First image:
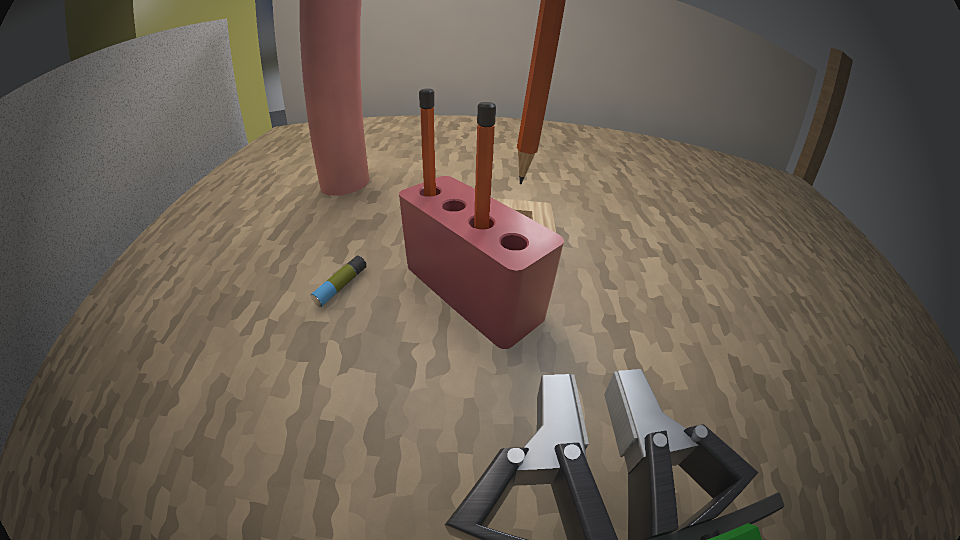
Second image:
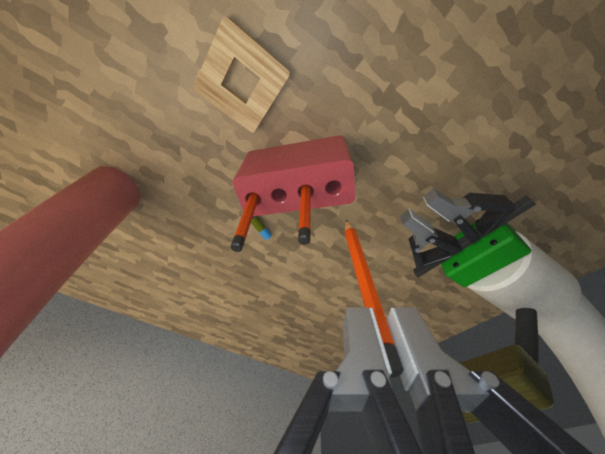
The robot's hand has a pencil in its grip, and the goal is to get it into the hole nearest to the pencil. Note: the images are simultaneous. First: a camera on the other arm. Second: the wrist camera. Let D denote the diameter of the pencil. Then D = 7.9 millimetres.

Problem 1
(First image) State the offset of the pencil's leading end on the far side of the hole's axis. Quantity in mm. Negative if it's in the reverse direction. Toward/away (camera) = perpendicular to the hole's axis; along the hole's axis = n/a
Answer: -9
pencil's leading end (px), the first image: (520, 183)
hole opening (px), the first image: (514, 241)
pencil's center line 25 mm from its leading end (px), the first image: (531, 123)
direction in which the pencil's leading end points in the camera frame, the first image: [-0.11, 0.73, 0.67]
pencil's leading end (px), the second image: (346, 220)
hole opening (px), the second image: (333, 188)
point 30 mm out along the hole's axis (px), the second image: (336, 209)
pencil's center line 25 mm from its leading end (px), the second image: (353, 242)
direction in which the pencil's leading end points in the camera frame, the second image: [0.00, -0.58, 0.81]
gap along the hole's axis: 34 mm
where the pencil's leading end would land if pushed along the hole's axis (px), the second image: (341, 195)
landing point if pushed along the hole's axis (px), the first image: (512, 253)
